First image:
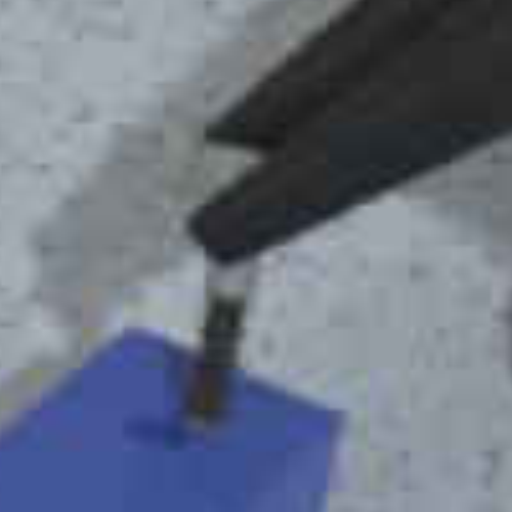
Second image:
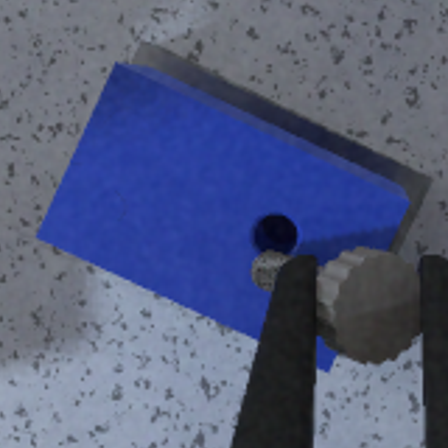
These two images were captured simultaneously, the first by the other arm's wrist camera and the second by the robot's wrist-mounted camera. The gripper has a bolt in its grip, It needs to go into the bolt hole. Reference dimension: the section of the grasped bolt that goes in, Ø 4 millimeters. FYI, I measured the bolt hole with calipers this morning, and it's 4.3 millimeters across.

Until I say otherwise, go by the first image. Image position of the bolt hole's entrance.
[159, 426]
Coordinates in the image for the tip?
[203, 426]
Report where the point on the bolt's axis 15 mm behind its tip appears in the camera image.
[241, 226]
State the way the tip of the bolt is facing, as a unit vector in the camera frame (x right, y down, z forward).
[-0.18, 0.98, 0.07]
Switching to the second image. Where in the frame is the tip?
[268, 270]
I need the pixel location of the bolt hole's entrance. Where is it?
[275, 235]
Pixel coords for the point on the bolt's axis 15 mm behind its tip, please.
[347, 297]
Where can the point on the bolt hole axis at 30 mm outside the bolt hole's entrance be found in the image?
[251, 283]
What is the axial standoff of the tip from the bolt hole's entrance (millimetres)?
1
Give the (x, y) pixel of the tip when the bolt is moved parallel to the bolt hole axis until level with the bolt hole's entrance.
[268, 268]
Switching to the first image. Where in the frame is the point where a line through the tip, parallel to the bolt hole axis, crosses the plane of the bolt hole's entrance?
[201, 438]
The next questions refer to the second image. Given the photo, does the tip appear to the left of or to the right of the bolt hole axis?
Left
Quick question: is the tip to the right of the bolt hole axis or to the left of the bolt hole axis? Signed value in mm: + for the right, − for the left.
-1
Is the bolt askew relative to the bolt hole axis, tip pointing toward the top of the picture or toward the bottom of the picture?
Up
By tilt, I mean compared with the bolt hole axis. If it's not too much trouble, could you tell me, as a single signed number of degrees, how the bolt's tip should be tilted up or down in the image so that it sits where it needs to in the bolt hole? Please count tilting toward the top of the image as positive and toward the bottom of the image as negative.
-2°
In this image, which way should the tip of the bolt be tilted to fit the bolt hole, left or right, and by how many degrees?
Right, 31 degrees
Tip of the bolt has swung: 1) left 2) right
1
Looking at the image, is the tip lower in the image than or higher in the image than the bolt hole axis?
Lower
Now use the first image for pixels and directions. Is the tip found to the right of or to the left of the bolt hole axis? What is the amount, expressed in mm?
3 mm right
